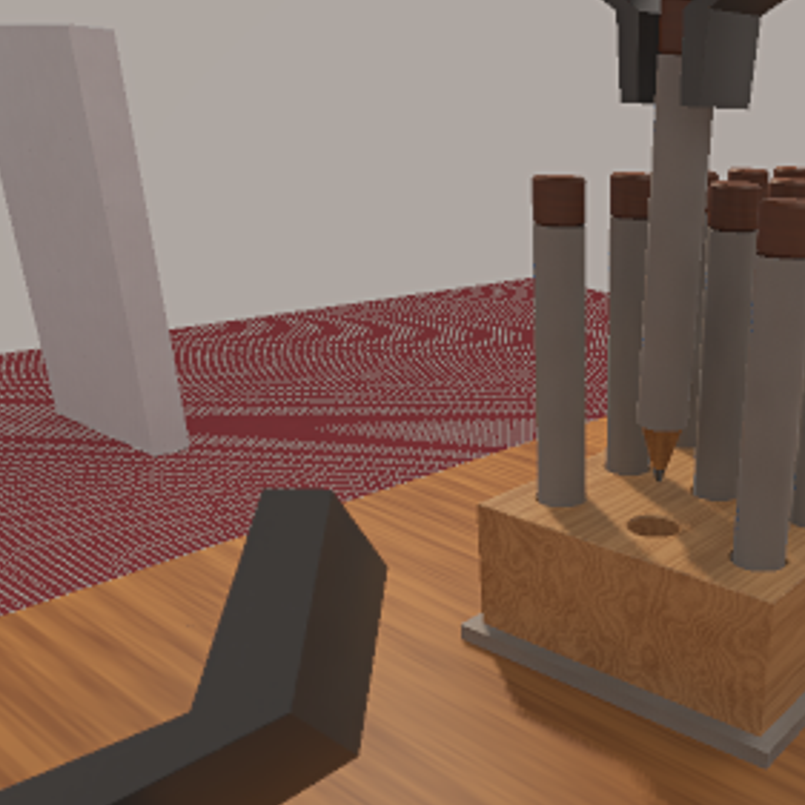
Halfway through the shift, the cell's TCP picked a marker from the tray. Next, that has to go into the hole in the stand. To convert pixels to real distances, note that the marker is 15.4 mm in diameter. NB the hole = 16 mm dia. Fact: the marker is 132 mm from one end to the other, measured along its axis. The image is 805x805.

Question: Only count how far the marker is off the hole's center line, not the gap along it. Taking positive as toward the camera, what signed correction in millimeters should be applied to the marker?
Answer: +9.8 mm
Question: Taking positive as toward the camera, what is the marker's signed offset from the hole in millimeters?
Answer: -9.8 mm
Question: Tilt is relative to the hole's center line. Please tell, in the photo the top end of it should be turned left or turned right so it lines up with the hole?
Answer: left
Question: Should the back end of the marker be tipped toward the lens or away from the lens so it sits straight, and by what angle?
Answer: Away from the lens, 2°
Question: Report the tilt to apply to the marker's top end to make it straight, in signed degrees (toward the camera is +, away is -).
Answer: -2°
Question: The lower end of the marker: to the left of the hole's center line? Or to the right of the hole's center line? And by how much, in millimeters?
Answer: 0.7 mm right
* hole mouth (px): (654, 525)
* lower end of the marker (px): (658, 481)
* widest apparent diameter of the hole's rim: 52 px
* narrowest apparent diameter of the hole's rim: 21 px
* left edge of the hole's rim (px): (628, 524)
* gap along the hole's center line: 10.9 mm
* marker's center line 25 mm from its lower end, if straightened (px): (661, 403)
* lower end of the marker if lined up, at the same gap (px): (655, 492)
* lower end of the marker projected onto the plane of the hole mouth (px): (657, 513)
